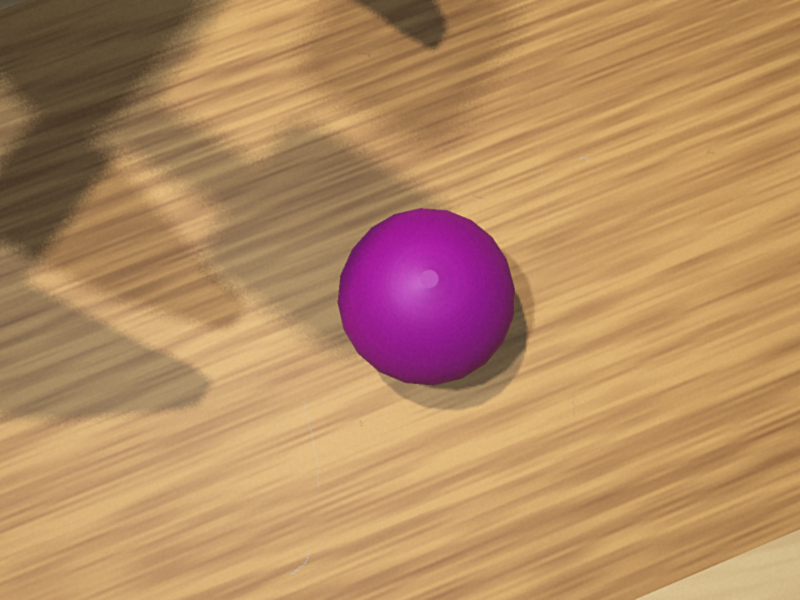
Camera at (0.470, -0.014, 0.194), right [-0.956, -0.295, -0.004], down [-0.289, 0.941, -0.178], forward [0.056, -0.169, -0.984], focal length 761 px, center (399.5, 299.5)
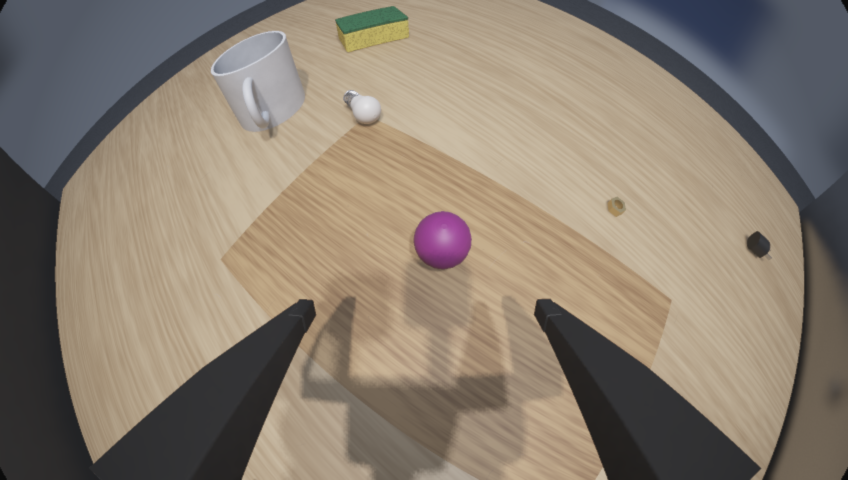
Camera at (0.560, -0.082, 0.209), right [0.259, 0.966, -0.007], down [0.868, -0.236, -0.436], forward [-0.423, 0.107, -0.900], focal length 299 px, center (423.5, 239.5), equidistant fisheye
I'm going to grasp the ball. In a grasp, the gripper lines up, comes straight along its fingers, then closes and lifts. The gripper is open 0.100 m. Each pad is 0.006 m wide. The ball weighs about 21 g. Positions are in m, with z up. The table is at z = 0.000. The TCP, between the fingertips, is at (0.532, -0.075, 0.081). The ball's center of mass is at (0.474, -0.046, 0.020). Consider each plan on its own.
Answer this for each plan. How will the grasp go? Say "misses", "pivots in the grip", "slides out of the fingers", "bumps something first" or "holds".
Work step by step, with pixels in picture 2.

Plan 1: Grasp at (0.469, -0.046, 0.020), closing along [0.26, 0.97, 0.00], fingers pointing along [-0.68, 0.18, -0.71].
Open fingertips: (370, 233) and (509, 233)
Their height above the table: 0.020 m
Way in: clear.
The fingers overlap it by 0.024 m from their tips.
Width at the pads: 0.040 m
Once gripped, the pads press on it head-on.
Weight: about 21 g
Center of mass: (442, 240)
The pads can hold that.
Answer: holds

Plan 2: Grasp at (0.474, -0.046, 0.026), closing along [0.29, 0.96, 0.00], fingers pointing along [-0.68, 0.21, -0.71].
Open fingertips: (371, 234) and (514, 237)
Their height above the table: 0.026 m
Way in: clear.
The fingers overlap it by 0.017 m from their tips.
Width at the pads: 0.038 m
Once gripped, the pads press on it about 15° from head-on.
Weight: about 21 g
Center of mass: (442, 240)
The pads can hold that.
Answer: holds

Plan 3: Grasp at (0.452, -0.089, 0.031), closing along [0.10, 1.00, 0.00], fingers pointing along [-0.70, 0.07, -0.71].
Open fingertips: (307, 230) and (446, 209)
Their height above the table: 0.031 m
Way in: a finger hits the ball at (452, 220).
Answer: bumps something first

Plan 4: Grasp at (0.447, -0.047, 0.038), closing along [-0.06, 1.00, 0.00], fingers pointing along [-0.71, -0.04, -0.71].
Open fingertips: (361, 214) and (495, 177)
Their height above the table: 0.038 m
Way in: clear.
Between the pads: nothing. They close 0.009 m to the side of it.
Answer: misses

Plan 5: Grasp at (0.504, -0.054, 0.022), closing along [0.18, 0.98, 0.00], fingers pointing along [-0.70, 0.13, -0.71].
Open fingertips: (369, 286) and (517, 274)
Their height above the table: 0.022 m
Way in: clear.
Between the pads: nothing. They close 0.012 m short of it.
Answer: misses

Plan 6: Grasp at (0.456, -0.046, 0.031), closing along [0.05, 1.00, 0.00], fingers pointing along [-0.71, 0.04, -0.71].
Open fingertips: (366, 224) and (502, 199)
Their height above the table: 0.031 m
Way in: clear.
The fingers overlap it by 0.016 m from their tips.
They meet a corner or a slope.
That's too steep for friction to hold.
Answer: slides out of the fingers
